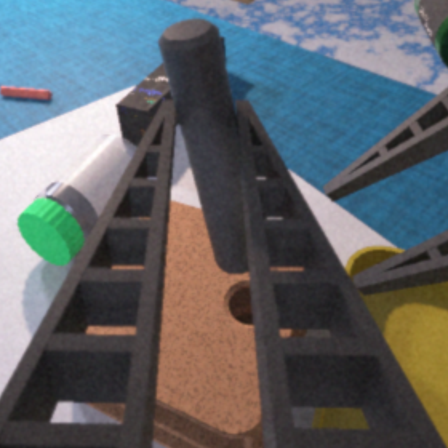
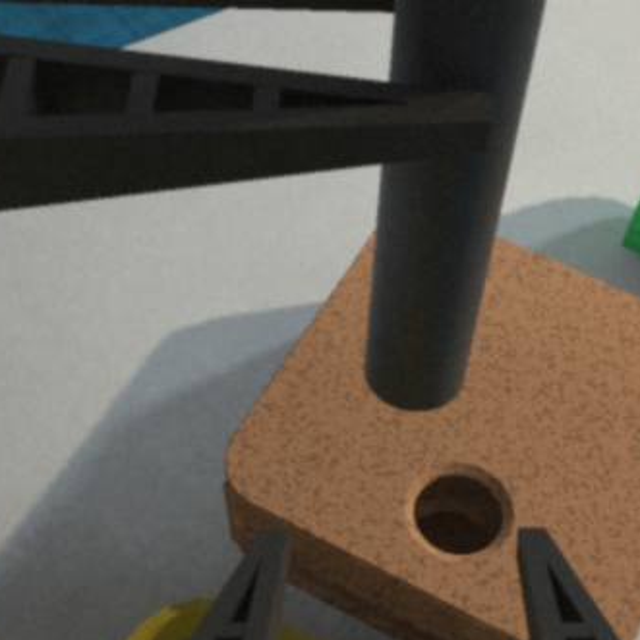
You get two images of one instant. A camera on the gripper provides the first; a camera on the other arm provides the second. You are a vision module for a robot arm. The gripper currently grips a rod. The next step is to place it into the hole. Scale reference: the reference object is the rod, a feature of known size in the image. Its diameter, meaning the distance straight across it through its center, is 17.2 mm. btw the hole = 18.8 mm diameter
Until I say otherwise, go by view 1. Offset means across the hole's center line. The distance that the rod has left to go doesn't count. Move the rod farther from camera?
Yes
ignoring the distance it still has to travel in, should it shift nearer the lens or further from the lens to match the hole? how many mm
further from the lens, 13.6 mm
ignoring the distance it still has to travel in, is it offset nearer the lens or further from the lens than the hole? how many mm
nearer the lens, 13.6 mm
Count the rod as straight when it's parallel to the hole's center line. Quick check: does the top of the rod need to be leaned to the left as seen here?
No.
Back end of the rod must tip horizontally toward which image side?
Right
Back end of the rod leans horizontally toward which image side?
Left
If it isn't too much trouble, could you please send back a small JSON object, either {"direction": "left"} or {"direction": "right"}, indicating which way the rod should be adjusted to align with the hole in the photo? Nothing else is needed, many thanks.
{"direction": "right"}
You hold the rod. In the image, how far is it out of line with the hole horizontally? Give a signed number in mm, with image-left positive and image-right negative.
+3.2 mm
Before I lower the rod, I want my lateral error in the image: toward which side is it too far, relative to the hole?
The left.
